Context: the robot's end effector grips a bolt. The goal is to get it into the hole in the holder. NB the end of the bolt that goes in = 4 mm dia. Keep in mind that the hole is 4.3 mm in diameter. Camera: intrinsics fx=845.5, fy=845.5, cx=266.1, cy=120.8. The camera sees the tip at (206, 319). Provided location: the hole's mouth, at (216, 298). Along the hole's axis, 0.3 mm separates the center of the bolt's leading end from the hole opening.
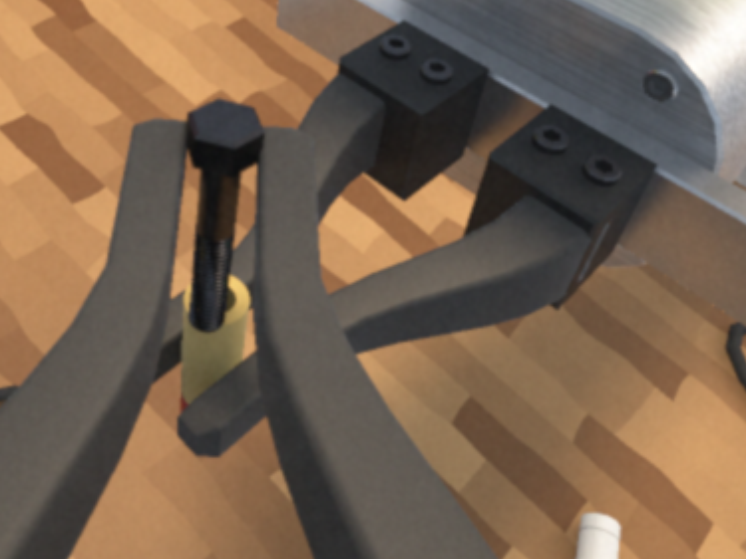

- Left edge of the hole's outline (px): (197, 297)
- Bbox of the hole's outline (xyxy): [197, 283, 236, 314]
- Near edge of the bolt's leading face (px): (205, 334)
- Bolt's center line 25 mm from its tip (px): (224, 135)
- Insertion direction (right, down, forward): [-0.08, 0.76, 0.64]
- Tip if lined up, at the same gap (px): (216, 297)
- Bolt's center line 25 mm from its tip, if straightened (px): (217, 144)
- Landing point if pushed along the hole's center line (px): (206, 320)
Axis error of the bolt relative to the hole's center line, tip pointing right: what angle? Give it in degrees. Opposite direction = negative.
-1.2
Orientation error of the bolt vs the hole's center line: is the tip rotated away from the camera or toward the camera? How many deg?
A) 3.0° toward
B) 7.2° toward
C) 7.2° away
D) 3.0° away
A
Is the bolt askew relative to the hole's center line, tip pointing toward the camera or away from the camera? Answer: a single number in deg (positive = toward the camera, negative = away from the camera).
3.0
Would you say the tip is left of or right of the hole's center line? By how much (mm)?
Left, 1 mm
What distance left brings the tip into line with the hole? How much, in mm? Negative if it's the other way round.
-1
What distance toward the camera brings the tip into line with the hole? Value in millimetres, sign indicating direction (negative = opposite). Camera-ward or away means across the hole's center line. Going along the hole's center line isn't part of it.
-3
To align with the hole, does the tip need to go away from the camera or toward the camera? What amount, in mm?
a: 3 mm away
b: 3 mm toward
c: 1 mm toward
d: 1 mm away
a
